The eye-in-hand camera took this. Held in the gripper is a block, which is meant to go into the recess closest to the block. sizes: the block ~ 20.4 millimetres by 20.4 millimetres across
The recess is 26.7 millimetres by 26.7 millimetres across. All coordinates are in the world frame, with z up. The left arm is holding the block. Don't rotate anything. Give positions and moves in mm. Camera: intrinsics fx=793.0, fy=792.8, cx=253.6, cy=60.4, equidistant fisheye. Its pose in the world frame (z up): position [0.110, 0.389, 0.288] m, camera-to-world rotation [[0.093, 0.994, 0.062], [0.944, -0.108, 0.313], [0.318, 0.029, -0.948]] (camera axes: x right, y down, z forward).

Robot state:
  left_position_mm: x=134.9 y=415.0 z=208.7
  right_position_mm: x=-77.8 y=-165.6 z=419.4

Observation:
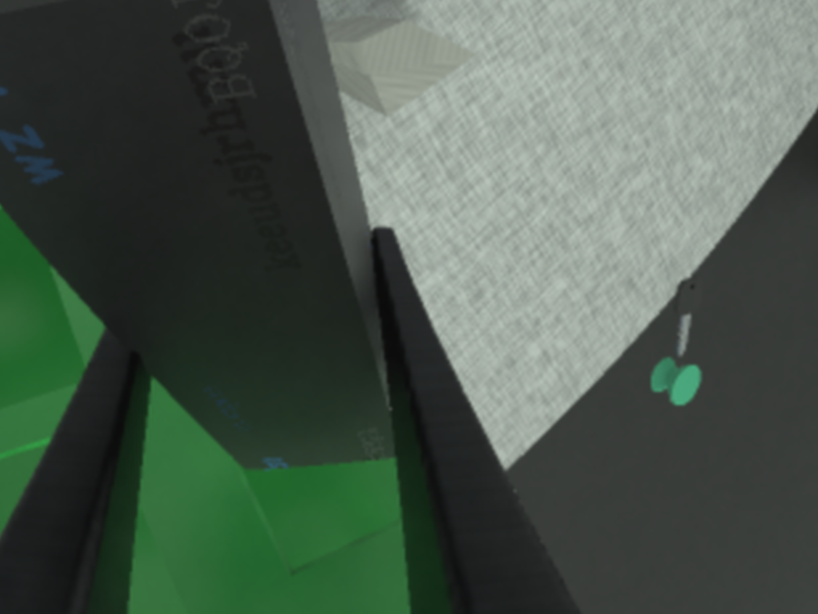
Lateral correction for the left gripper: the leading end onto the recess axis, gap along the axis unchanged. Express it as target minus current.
x=1.1 y=2.4 z=2.0
